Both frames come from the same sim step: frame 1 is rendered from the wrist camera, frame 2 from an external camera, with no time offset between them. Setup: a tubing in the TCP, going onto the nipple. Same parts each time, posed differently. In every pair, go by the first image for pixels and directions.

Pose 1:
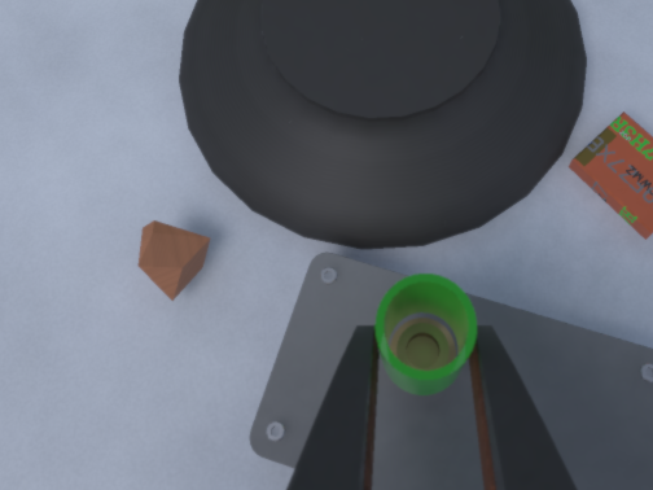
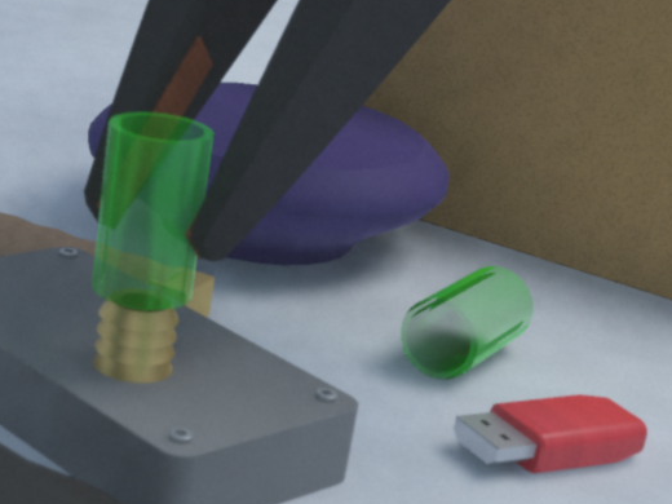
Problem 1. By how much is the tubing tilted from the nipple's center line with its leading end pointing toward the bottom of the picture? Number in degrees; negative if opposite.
0.0
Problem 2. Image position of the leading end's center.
(423, 349)
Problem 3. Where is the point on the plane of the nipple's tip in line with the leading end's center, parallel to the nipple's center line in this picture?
(422, 350)

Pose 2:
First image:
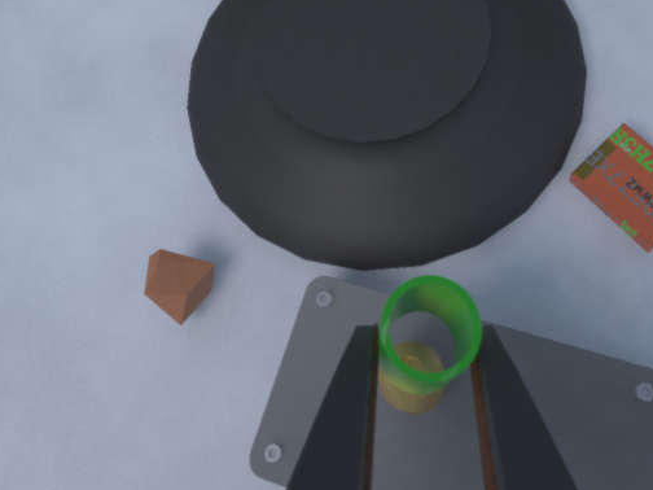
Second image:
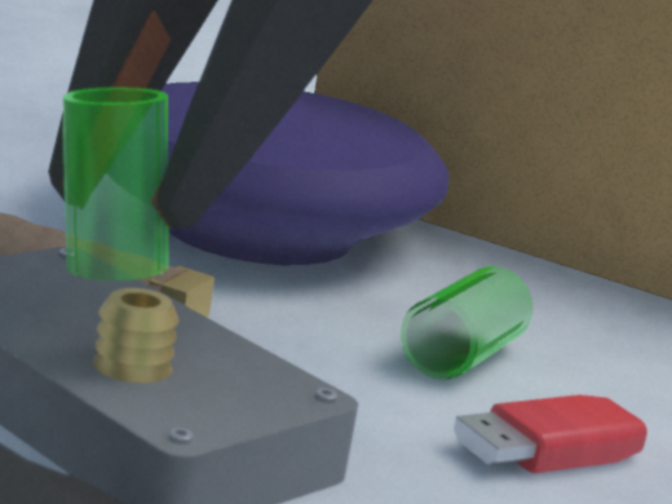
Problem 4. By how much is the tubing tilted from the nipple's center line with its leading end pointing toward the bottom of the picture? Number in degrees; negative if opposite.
-0.8
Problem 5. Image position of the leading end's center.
(419, 348)
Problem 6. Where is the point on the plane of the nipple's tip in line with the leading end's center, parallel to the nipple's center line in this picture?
(422, 352)
